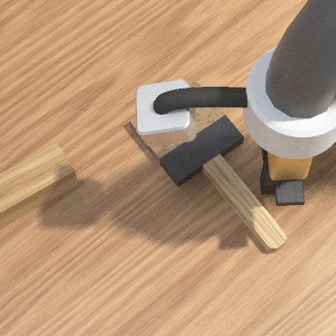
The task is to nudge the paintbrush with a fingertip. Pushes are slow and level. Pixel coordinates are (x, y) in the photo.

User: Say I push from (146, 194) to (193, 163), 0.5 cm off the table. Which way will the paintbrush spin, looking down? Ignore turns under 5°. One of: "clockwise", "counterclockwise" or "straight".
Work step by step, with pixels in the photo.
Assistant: In the photo, it goes mostly right.
The center of mass is at (204, 153).
The push's line passes through the center of mass.
Pushing right, through the center of mass, slides it with almost no turn.
Answer: straight
